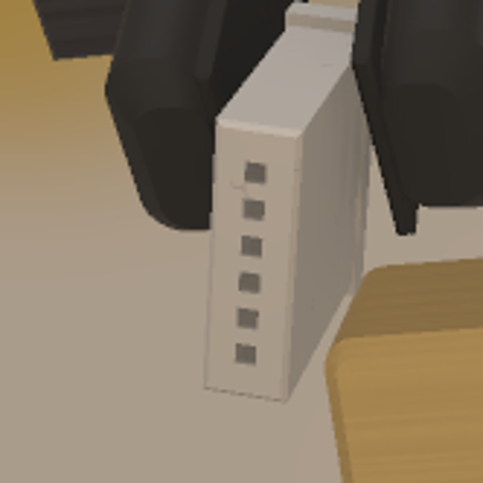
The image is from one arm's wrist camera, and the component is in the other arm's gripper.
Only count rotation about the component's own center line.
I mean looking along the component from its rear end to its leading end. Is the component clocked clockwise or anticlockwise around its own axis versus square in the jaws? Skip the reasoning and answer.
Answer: anticlockwise
